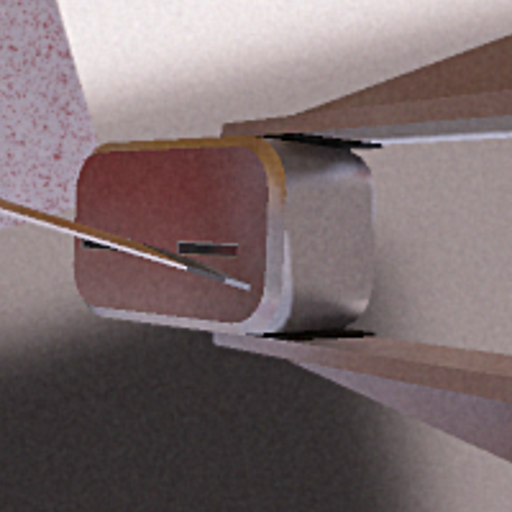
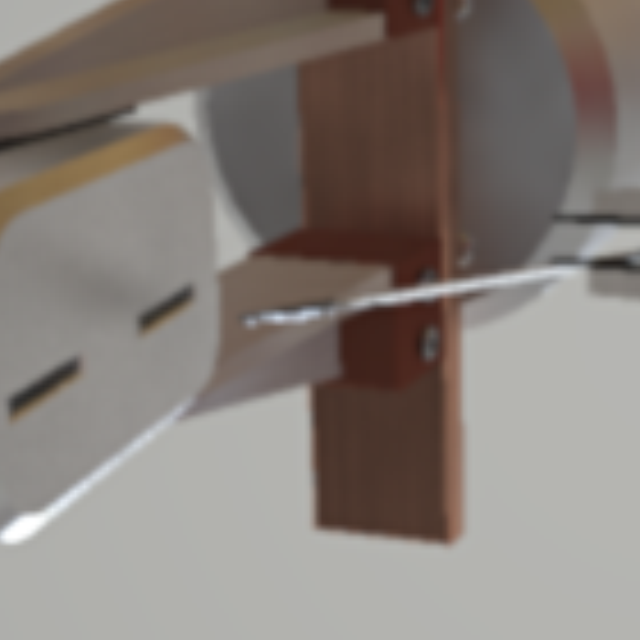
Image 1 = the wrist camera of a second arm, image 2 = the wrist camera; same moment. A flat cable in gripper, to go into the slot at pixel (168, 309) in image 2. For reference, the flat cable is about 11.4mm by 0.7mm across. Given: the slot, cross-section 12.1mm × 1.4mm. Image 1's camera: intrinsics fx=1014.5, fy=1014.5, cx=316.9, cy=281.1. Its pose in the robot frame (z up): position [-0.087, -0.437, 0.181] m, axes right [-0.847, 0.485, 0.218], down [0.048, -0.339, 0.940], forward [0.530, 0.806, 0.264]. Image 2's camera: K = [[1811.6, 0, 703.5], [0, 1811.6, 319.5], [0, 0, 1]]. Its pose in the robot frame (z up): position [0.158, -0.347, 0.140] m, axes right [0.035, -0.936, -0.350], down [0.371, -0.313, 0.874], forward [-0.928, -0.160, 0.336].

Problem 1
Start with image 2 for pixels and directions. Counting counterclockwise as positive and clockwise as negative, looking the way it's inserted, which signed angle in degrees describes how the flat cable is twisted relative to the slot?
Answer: -14°

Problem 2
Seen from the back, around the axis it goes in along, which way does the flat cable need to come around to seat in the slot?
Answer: Counterclockwise

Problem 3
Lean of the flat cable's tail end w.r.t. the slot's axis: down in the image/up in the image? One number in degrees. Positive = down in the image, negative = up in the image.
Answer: -11

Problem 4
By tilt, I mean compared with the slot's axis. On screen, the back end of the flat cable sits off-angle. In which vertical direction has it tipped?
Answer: Up

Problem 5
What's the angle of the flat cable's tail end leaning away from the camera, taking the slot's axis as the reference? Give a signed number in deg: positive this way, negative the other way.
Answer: -11

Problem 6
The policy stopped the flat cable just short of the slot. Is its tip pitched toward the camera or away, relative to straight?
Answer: Its tip is pitched away from the camera.

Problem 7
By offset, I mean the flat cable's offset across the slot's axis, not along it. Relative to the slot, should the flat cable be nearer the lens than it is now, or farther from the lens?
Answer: Nearer

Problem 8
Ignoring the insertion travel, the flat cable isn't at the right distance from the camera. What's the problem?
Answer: It's too far from the camera.
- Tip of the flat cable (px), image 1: (225, 276)
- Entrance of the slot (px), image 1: (205, 249)
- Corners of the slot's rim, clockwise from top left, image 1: (177, 242), (235, 245), (235, 256), (177, 252)
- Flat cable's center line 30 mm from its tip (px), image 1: (17, 210)
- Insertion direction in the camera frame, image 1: [0.66, -0.01, 0.75]
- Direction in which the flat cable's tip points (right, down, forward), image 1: [0.72, 0.24, 0.66]
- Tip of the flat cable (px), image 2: (270, 316)
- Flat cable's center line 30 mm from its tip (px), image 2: (556, 268)
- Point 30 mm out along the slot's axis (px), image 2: (490, 327)
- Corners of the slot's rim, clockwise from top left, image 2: (139, 319), (193, 284), (194, 299), (140, 335)
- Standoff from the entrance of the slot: 5.7 mm
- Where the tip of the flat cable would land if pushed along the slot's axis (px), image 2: (213, 313)
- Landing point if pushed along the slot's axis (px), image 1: (256, 275)

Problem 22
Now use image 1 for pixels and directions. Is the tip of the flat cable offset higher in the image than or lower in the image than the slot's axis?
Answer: Lower
